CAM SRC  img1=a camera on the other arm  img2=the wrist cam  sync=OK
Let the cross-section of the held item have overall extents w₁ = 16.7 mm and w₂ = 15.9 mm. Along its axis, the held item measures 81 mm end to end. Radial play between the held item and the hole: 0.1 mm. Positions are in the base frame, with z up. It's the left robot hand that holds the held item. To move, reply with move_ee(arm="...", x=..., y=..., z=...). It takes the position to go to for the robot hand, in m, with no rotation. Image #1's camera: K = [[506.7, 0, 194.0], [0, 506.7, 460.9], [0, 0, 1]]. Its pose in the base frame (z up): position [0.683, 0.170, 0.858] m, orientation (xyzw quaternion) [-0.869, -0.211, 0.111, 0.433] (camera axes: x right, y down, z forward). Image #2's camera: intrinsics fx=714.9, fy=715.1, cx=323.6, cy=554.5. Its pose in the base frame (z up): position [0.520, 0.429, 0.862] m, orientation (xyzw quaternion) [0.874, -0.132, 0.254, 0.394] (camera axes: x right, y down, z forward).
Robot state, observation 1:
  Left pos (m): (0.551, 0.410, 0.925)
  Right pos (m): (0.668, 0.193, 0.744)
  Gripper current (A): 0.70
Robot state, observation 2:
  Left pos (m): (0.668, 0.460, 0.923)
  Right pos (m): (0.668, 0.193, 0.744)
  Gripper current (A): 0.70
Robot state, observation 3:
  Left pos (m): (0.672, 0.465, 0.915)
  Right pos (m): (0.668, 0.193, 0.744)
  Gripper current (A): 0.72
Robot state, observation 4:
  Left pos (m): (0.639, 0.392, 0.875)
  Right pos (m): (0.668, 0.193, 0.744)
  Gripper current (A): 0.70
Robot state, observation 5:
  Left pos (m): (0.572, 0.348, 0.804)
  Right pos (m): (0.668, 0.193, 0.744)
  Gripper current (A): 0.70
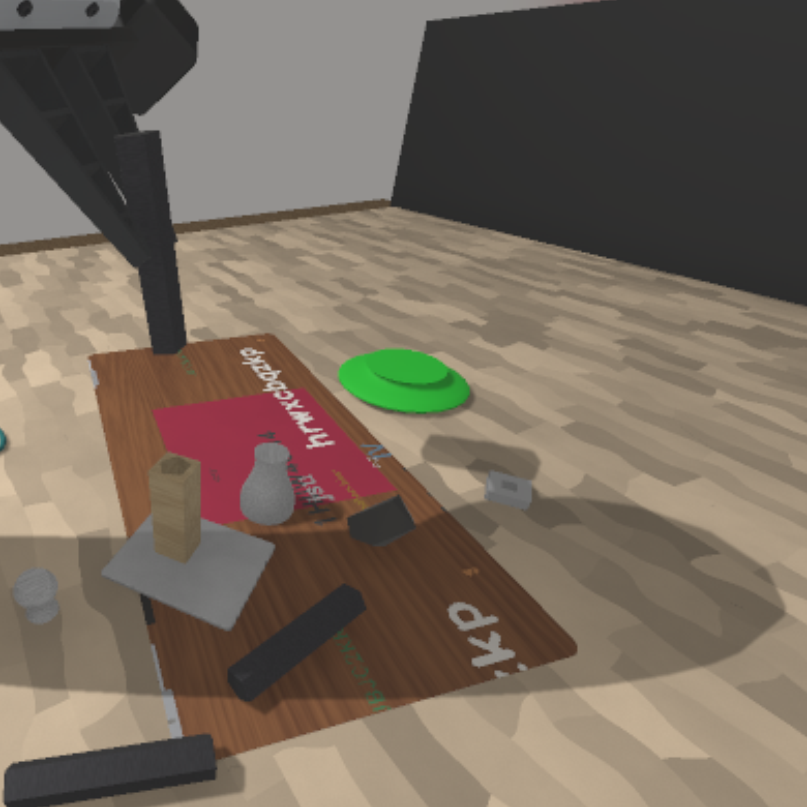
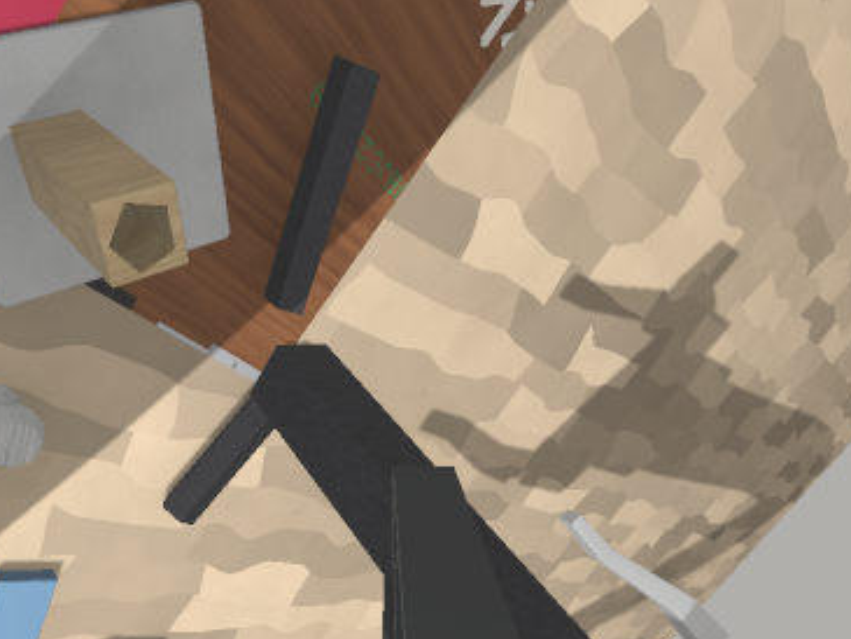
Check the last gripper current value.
0.70 A
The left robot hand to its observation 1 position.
move_ee(arm="left", x=0.551, y=0.410, z=0.925)
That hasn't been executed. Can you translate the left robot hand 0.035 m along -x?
move_ee(arm="left", x=0.537, y=0.348, z=0.804)
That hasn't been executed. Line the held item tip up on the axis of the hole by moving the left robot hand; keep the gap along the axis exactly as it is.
move_ee(arm="left", x=0.572, y=0.349, z=0.804)
